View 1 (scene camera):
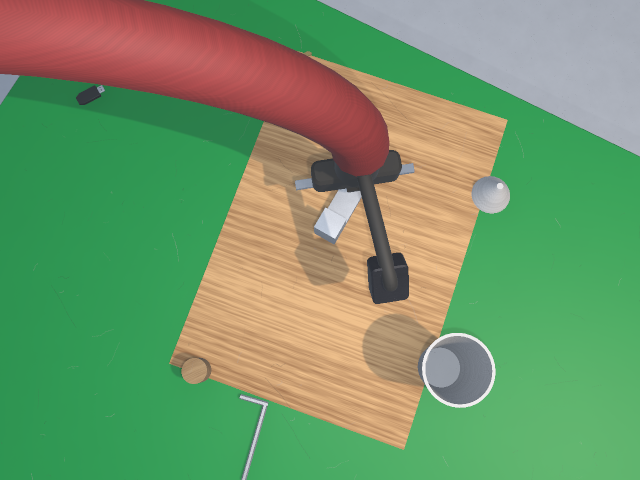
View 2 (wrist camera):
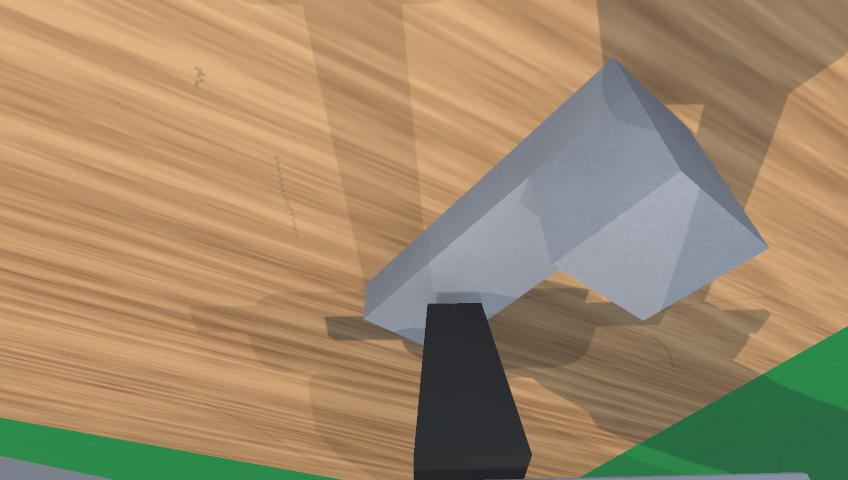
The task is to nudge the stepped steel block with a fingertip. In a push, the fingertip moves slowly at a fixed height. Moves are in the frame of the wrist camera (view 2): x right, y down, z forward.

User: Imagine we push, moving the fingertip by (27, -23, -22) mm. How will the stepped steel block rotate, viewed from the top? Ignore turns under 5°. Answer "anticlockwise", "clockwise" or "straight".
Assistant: straight
